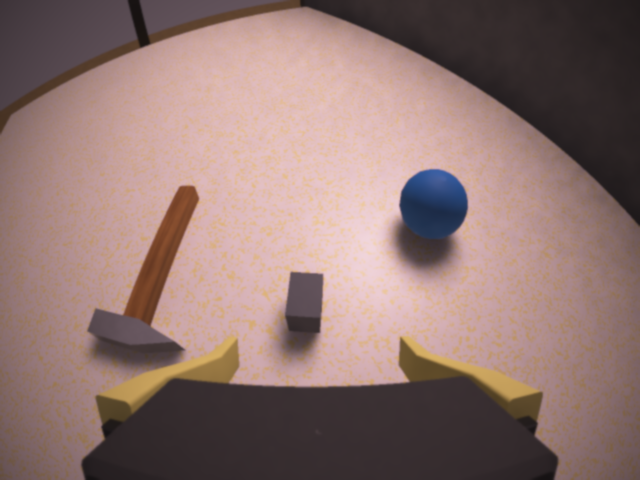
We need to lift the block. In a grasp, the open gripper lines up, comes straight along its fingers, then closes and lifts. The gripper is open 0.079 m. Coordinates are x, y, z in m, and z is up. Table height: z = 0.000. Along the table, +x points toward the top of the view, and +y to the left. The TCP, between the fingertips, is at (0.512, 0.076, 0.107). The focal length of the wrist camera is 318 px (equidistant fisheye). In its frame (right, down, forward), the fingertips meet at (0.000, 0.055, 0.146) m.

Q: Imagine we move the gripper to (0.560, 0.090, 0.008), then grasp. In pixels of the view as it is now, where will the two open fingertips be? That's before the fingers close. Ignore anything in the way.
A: (255, 328) and (350, 329)

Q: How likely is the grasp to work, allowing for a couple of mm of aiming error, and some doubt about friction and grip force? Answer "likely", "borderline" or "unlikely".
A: borderline

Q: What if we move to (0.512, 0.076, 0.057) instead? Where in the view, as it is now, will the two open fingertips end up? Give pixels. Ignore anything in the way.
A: (256, 373) and (381, 372)

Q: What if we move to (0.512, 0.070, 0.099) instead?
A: (252, 357) and (406, 354)

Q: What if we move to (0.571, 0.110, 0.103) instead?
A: (198, 256) and (328, 256)

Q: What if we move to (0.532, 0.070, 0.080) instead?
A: (262, 332) and (395, 330)
